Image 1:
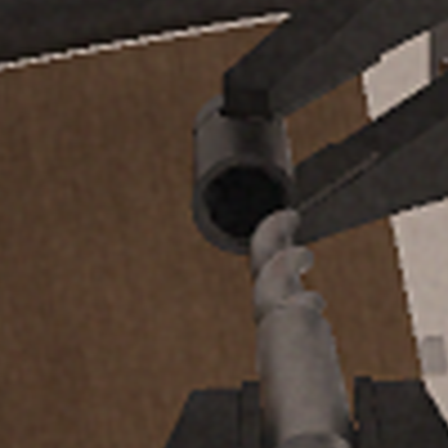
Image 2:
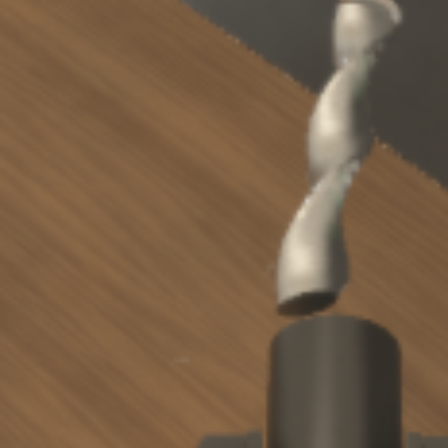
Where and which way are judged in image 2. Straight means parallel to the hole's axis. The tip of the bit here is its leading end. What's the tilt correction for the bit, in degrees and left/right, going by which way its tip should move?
8° right
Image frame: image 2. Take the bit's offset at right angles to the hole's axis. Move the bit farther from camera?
Yes
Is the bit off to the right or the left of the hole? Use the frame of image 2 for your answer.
It's off to the left.
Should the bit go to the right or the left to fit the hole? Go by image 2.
It should go to the right.
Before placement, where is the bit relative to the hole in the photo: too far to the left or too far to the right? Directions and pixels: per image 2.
It's too far to the left.
